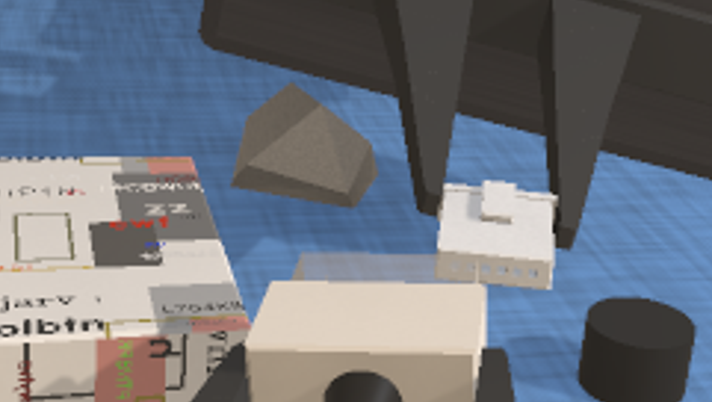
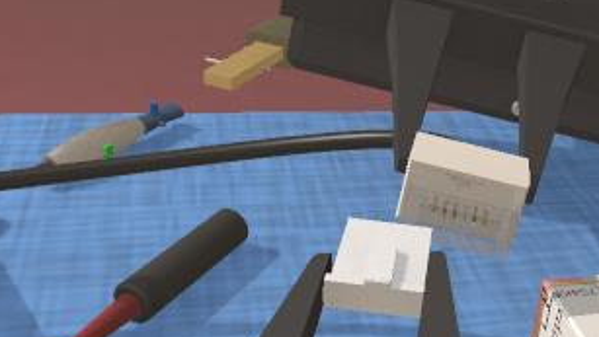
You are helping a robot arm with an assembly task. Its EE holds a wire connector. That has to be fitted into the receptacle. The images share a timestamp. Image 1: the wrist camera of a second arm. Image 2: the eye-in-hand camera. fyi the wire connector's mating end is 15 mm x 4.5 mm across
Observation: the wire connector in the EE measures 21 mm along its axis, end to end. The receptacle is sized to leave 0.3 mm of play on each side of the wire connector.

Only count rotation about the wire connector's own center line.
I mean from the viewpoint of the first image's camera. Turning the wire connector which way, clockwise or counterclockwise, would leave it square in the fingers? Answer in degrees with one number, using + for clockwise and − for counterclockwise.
9
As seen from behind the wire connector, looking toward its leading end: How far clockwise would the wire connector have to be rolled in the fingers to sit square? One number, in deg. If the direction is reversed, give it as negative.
-9
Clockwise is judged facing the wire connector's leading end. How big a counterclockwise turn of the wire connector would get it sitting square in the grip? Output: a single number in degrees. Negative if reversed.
-9
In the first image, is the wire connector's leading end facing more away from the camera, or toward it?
toward
